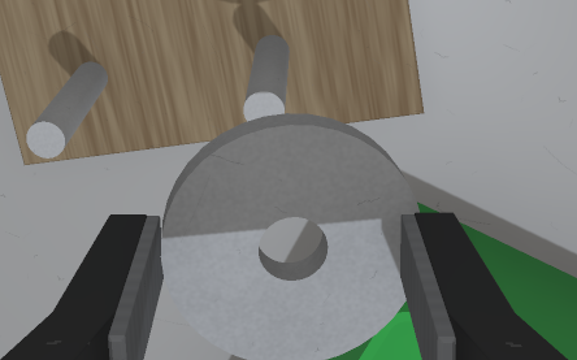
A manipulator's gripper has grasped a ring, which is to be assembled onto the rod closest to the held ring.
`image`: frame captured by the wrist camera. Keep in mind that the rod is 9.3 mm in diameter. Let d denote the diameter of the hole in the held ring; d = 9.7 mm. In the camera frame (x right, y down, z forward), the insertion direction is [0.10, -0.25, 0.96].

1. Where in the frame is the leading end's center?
(289, 232)

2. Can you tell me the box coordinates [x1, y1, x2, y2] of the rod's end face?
[243, 91, 284, 129]

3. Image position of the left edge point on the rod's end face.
(243, 108)

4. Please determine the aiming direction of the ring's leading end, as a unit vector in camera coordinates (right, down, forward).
[-0.05, -0.20, 0.98]

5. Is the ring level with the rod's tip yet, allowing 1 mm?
No

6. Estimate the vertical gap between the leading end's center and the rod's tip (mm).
62

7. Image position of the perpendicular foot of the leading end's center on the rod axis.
(240, 280)

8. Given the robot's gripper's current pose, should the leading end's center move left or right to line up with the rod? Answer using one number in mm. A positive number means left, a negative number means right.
6

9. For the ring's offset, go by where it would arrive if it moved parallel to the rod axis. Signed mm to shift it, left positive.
6 mm

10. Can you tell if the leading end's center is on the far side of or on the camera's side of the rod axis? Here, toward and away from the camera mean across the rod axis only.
Camera's side

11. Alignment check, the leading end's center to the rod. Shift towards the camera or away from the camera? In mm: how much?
9 mm away

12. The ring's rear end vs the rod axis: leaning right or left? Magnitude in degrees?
8 deg right

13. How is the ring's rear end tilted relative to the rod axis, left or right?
Right

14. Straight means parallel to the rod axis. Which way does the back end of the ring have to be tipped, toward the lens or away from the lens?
Away from the lens

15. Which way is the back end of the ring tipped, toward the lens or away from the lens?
Toward the lens

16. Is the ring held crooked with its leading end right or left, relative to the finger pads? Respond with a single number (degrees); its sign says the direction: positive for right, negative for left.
-6

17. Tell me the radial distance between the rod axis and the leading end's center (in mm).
11
